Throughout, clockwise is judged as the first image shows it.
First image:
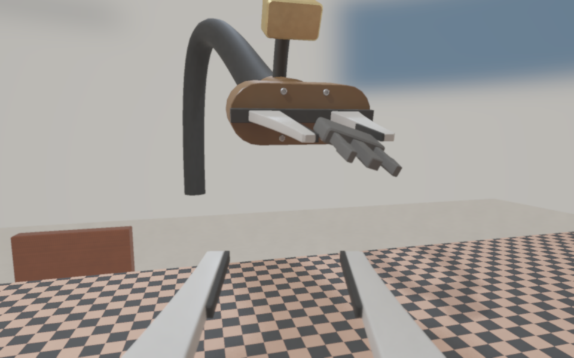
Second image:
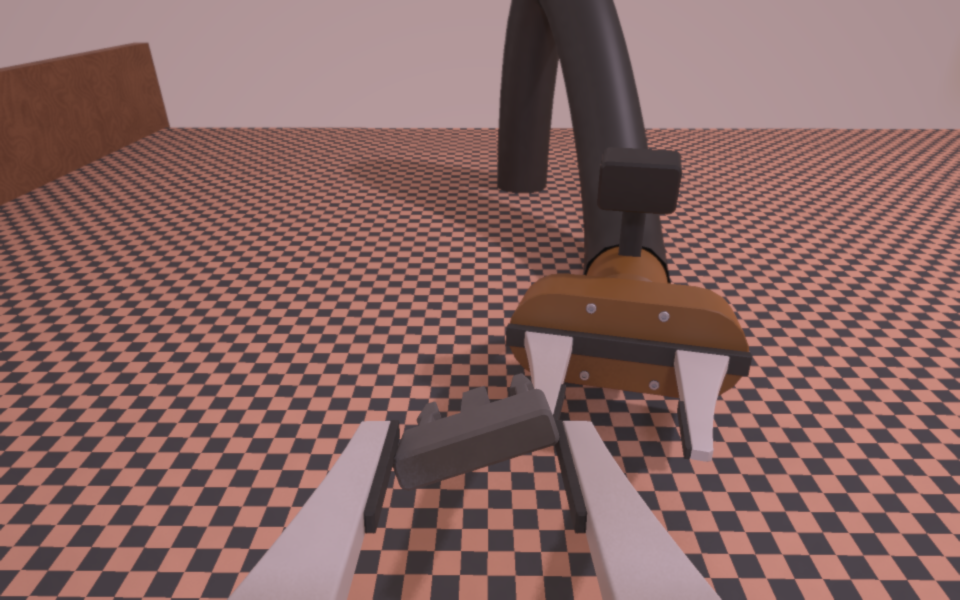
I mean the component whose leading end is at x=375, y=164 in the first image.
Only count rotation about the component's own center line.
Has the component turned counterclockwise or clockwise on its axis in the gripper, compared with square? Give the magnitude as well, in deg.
Clockwise, 18°
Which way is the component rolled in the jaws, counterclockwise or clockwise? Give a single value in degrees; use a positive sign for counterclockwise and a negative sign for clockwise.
-18
